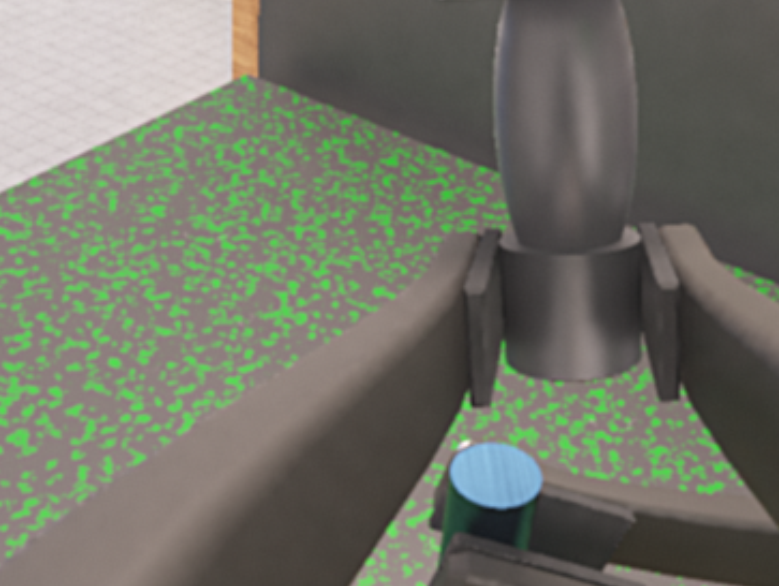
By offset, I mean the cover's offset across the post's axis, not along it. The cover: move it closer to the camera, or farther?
Farther
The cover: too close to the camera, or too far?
Too close
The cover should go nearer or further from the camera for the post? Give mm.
Further, 1.6 mm.
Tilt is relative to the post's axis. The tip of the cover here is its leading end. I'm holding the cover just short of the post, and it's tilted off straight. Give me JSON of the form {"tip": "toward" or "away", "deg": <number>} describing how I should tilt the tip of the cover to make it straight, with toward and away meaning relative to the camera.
{"tip": "away", "deg": 15}
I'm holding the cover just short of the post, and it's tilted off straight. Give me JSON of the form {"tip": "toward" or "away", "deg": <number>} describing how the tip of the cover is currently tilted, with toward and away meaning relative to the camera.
{"tip": "toward", "deg": 15}
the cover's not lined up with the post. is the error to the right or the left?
to the right
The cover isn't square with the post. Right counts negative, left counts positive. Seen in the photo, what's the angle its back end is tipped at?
12°
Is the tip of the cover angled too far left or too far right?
Too far right
